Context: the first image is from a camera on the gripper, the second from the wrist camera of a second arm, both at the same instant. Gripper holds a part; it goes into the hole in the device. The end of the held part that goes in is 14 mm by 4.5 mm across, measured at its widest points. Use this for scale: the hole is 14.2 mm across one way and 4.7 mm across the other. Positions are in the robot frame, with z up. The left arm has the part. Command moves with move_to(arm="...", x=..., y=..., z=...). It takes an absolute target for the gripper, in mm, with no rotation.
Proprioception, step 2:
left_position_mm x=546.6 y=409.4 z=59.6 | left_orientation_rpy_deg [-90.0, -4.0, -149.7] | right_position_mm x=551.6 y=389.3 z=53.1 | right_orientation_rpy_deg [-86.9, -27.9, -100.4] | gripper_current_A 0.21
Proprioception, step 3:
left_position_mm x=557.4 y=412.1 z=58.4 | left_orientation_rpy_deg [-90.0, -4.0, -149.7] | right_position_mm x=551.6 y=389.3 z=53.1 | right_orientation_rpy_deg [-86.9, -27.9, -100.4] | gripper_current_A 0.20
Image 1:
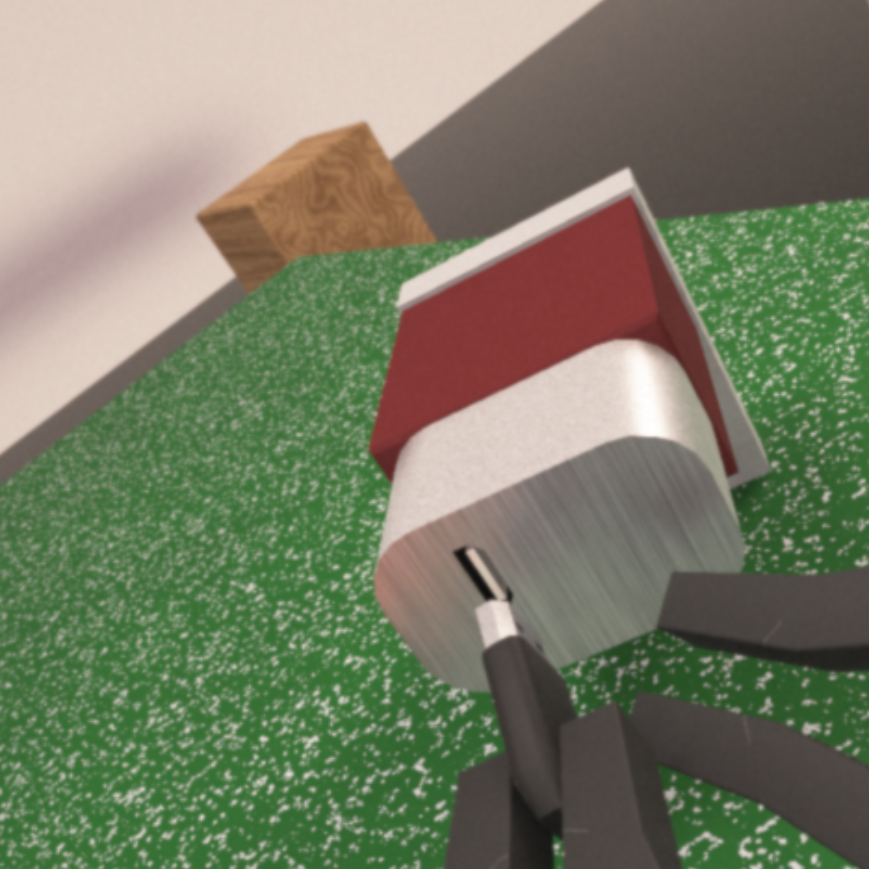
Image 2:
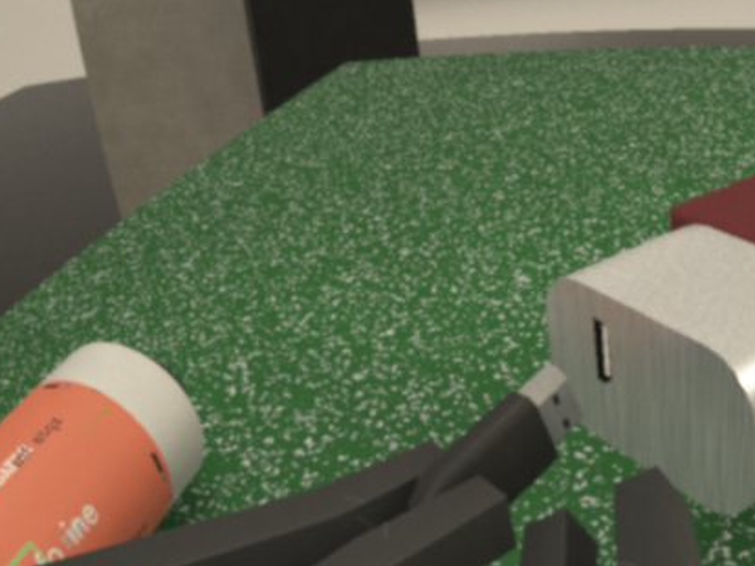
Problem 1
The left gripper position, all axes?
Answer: x=557.4 y=412.1 z=58.4

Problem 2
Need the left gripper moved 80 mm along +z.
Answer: move_to(arm="left", x=557.4, y=412.1, z=138.4)

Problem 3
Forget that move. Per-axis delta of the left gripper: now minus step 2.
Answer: x=10.8 y=2.7 z=-1.2

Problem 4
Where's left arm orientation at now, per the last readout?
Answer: [-90.0, -4.0, -149.7]
